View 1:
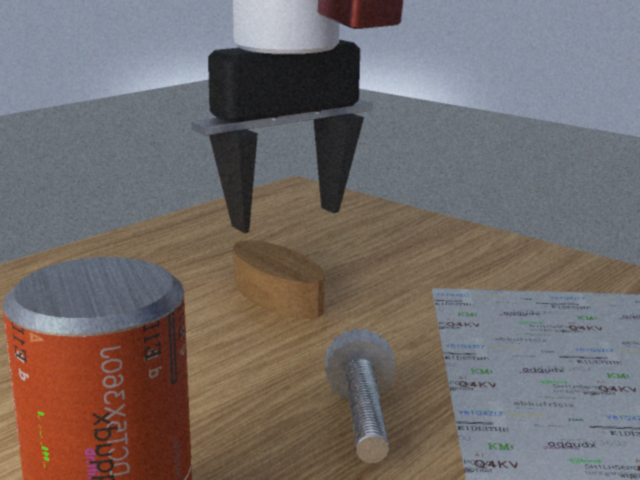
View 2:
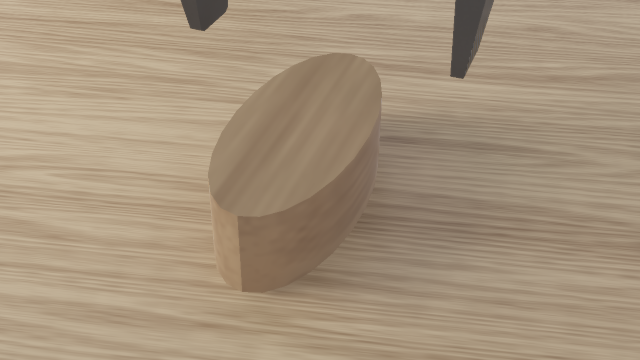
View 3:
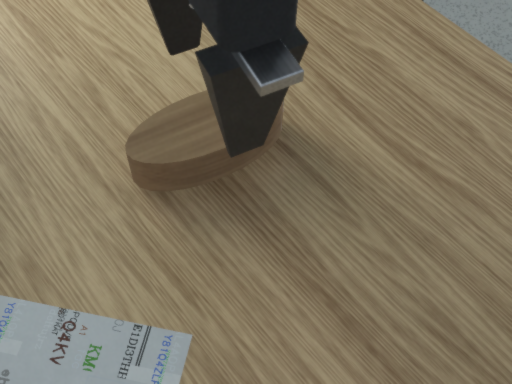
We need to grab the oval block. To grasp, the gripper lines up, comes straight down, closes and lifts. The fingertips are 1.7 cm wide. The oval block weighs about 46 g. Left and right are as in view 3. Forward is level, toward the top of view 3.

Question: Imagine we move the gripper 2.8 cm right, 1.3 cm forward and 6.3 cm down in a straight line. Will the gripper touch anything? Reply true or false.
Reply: true
